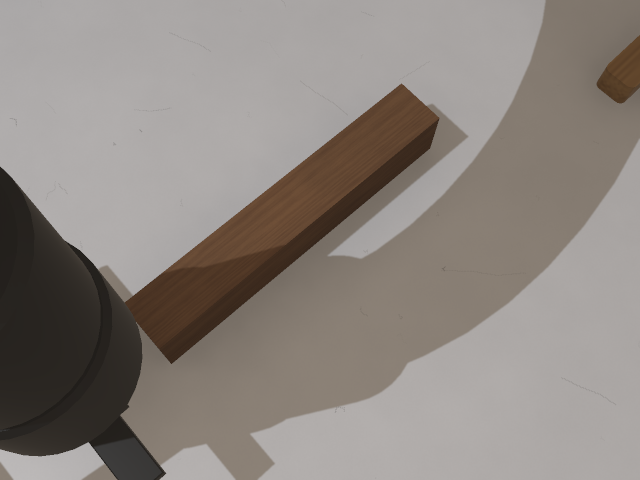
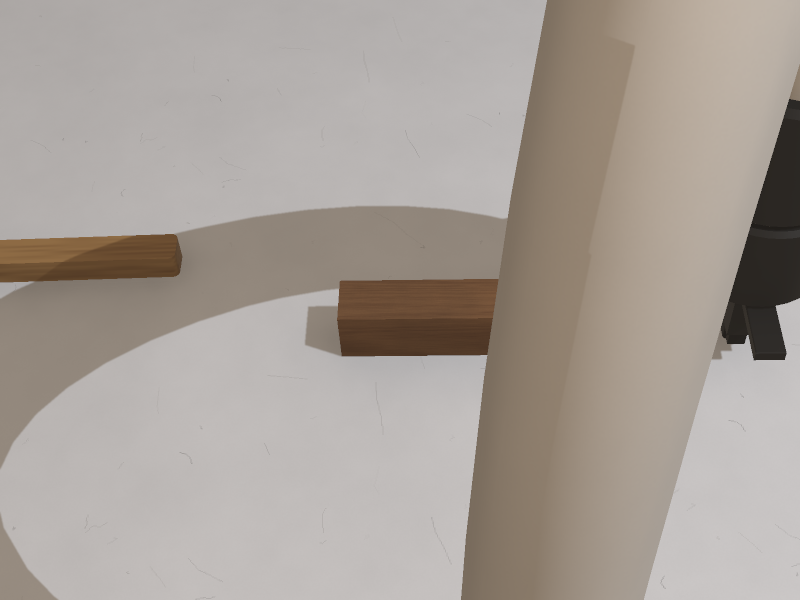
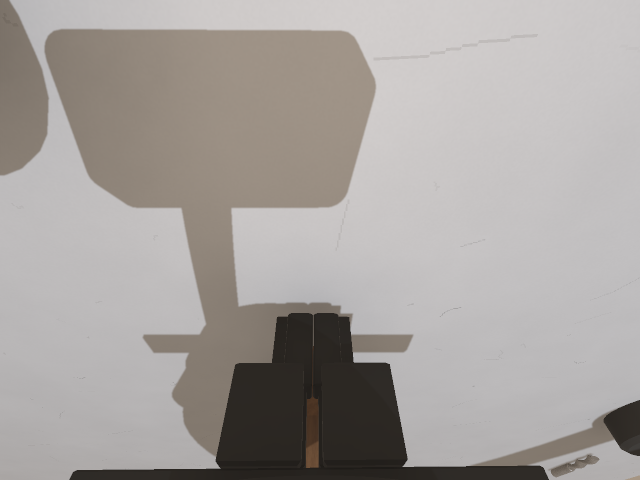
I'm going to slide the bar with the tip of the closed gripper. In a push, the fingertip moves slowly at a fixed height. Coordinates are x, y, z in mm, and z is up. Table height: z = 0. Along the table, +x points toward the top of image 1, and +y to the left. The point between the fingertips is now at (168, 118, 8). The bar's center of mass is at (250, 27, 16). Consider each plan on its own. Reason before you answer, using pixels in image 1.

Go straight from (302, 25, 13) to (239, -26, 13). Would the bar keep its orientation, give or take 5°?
Center of mass: (290, 219)
Path: (295, 128) to (397, 242)
Looking along the push, its line passes 34 mm left of the center of mass.
Pushing on the left turns it clockwise.
Answer: No

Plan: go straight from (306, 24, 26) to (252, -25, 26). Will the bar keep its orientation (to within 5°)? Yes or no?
Center of mass: (290, 219)
Path: (298, 110) to (398, 208)
Looking along the push, its line passes 40 mm left of the center of mass.
Pushing on the left turns it clockwise.
Answer: No

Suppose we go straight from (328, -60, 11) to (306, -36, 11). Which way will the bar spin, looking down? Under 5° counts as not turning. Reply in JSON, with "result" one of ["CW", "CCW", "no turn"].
Center of mass: (290, 219)
Path: (455, 89) to (411, 125)
Looking along the push, its line passes 1 mm left of the center of mass.
That leaves almost no lever to turn it.
Answer: {"result": "no turn"}

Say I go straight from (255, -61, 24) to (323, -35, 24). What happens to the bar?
Center of mass: (290, 219)
Path: (471, 202) to (412, 82)
Looking along the push, its line passes 84 mm right of the center of mass.
Pushing on the right turns it counterclockwise.
Answer: It slides, and turns counterclockwise by about 20° (seen from above).

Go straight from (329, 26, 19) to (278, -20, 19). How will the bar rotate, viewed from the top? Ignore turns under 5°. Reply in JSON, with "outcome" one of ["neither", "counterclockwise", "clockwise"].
Center of mass: (290, 219)
Path: (295, 78) to (385, 164)
Looking along the push, its line passes 54 mm left of the center of mass.
Pushing on the left turns it clockwise.
Answer: {"outcome": "clockwise"}
